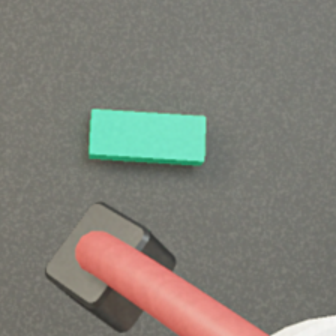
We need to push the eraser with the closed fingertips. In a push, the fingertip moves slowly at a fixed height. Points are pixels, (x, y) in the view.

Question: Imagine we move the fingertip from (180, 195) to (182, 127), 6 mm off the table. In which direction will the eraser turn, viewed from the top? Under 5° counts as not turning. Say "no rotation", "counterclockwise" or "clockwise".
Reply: counterclockwise
